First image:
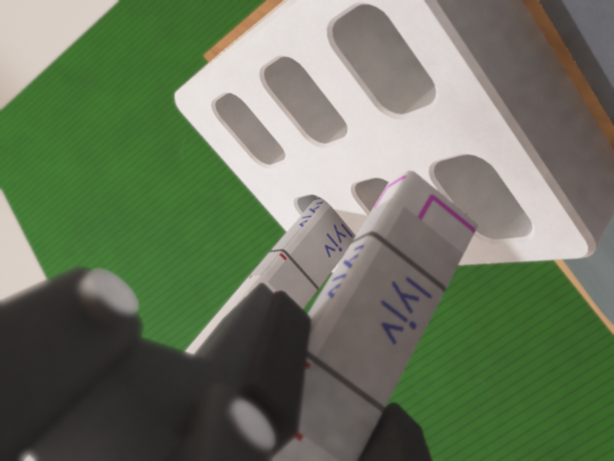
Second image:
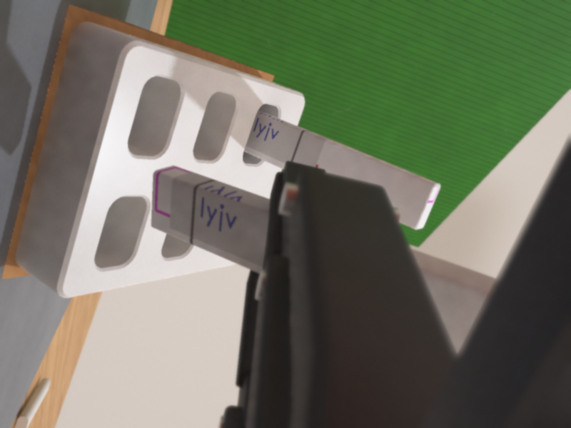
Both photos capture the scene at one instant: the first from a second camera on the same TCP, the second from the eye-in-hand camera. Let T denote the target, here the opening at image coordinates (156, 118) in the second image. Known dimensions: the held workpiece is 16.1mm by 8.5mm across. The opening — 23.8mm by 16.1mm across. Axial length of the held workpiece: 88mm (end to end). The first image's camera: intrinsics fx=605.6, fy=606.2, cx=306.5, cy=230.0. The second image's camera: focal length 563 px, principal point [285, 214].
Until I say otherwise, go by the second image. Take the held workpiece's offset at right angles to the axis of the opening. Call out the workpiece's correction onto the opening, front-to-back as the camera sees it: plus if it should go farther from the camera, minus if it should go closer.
+7.4 mm

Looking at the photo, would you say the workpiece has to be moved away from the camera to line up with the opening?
Yes

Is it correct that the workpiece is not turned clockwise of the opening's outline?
Yes

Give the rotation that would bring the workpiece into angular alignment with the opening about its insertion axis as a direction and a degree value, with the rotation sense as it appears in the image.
clockwise 13 deg

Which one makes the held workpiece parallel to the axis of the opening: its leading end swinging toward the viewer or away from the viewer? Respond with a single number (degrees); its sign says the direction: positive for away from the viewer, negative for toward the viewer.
-2

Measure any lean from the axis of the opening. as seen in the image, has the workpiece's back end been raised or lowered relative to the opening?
it's been raised.
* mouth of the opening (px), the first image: [480, 201]
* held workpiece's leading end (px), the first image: [433, 202]
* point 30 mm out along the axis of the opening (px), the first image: [410, 305]
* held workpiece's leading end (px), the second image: [162, 196]
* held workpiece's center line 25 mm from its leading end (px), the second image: [237, 225]
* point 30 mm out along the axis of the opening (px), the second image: [236, 155]
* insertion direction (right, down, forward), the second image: [-0.81, -0.40, 0.44]
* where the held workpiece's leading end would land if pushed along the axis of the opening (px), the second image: [111, 168]
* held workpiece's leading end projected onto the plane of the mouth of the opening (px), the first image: [484, 132]

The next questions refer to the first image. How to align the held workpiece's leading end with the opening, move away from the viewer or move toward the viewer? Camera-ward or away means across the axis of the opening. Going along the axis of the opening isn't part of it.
away

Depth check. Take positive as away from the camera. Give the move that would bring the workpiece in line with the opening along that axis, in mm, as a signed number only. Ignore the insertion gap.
+18.6
